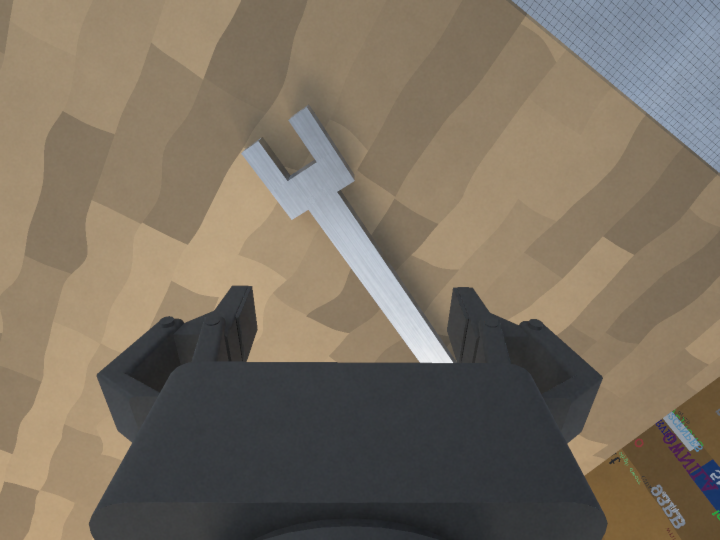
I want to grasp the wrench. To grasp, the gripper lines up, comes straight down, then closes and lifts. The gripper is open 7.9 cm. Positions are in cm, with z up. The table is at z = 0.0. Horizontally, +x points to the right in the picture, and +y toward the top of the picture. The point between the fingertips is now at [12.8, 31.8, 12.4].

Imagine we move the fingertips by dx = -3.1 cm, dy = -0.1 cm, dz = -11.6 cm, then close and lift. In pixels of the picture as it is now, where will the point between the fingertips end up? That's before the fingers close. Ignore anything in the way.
[306, 210]

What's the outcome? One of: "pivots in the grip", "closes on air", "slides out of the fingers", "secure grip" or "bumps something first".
slides out of the fingers
